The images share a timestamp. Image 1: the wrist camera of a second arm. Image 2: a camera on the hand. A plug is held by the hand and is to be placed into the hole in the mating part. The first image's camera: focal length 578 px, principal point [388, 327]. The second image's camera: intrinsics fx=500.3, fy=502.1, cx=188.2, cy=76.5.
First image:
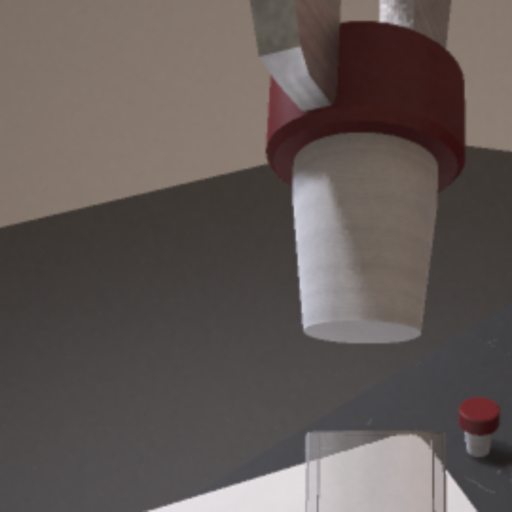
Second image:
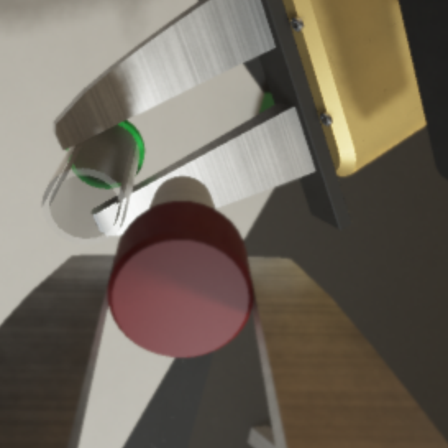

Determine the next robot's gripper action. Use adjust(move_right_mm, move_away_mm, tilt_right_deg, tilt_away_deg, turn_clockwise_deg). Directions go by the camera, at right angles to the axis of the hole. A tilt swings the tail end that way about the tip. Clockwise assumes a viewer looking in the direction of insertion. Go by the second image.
adjust(-23.1, 12.7, 0, 1, 0)
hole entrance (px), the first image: [376, 433]
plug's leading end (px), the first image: [362, 333]
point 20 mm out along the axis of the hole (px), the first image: [376, 311]
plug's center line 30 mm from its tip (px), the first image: [367, 106]
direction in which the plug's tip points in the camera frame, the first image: [-0.01, 0.98, -0.20]
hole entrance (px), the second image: [84, 207]
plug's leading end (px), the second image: [182, 203]
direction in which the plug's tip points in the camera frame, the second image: [0.00, -0.25, 0.97]
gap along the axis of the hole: 10.9 mm
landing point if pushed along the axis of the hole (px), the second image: [182, 181]
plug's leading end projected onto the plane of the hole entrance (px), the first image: [361, 426]
